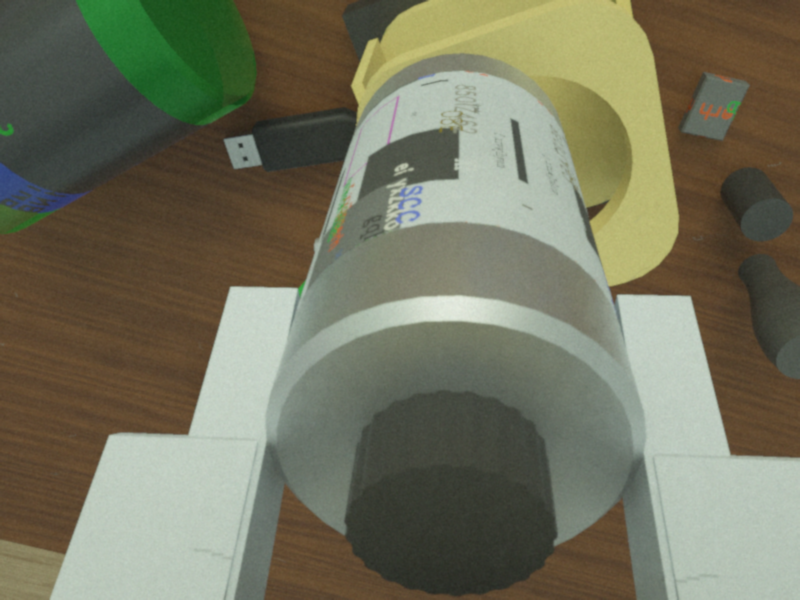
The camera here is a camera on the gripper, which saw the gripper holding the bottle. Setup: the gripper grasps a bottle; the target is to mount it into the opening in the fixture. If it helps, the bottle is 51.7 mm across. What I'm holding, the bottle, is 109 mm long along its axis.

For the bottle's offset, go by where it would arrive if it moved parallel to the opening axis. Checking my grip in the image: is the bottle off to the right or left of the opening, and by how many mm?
Left, 18 mm
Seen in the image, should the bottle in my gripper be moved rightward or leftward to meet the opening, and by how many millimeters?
Rightward, 18 mm
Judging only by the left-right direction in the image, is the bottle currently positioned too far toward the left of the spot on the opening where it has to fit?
Yes
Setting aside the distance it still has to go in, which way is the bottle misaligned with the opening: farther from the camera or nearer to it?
Nearer
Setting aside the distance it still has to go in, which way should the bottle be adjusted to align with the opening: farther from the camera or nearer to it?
Farther
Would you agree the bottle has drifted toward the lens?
Yes
